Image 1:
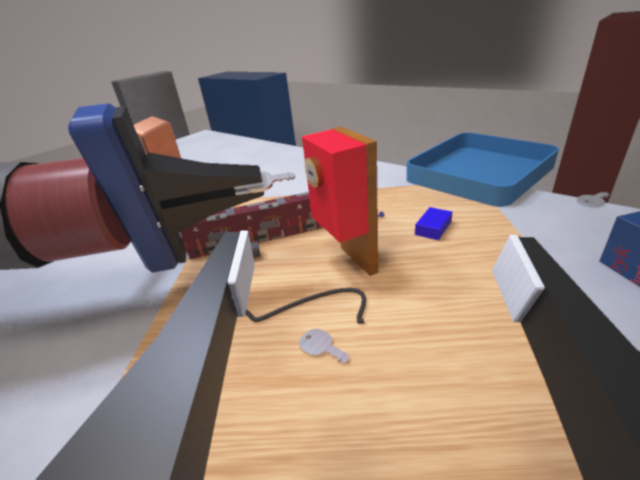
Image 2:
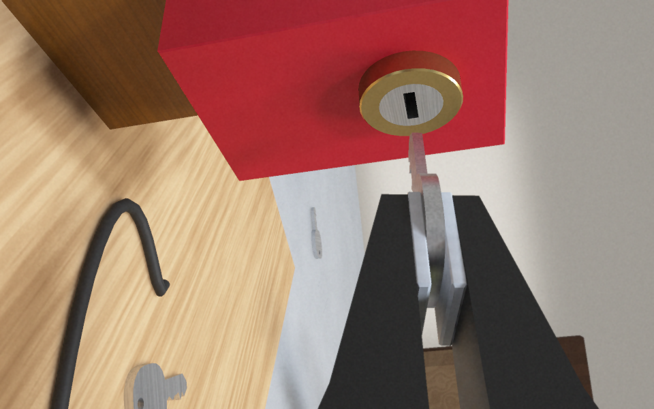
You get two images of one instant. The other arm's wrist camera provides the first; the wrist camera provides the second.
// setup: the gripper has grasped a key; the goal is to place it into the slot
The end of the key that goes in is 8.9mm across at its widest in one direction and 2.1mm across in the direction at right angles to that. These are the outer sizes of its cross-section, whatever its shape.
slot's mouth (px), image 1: (310, 173)
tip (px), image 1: (295, 175)
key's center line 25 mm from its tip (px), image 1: (263, 180)
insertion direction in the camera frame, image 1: [0.89, -0.31, 0.32]
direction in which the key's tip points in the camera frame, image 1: [0.98, -0.18, 0.13]
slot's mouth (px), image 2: (411, 105)
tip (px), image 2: (414, 140)
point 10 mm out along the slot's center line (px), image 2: (414, 140)
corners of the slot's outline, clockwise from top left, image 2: (403, 93), (414, 91), (418, 117), (407, 118)
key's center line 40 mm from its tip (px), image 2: (430, 284)
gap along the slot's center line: 12.3 mm
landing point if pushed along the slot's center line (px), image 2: (409, 97)
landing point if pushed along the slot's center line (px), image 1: (309, 172)
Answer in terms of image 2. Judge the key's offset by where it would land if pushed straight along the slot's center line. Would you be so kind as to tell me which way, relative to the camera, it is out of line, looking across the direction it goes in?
Toward the camera
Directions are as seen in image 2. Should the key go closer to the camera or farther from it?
Farther
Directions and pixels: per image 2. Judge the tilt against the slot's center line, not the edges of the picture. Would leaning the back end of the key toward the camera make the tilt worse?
Yes
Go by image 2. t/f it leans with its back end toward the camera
true
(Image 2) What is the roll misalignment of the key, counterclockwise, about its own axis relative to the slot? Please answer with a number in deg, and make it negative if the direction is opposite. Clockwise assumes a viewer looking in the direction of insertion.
-13
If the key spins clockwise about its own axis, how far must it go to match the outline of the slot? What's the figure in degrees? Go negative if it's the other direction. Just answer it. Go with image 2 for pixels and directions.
-13
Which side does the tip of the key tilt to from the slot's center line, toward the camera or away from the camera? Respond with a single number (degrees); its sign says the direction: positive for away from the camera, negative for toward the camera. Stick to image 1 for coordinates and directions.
-13
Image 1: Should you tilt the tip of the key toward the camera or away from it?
away
